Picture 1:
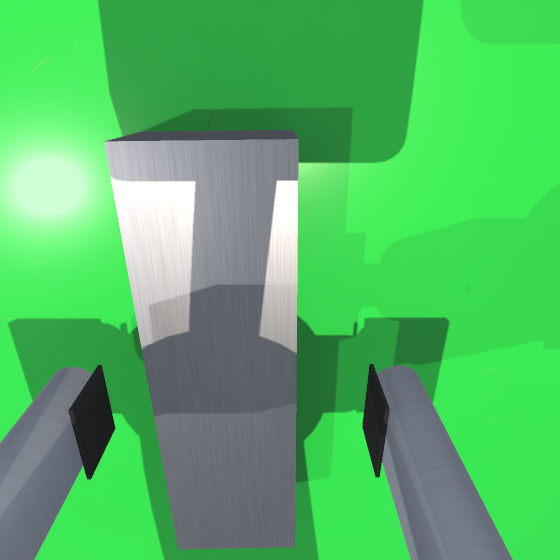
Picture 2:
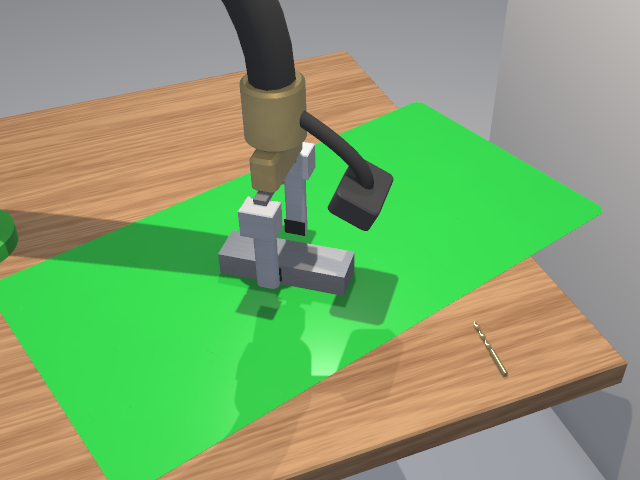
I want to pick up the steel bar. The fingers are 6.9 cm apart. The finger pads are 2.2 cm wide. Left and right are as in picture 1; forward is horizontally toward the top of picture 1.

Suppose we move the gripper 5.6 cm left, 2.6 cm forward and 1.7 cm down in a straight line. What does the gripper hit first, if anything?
The steel bar
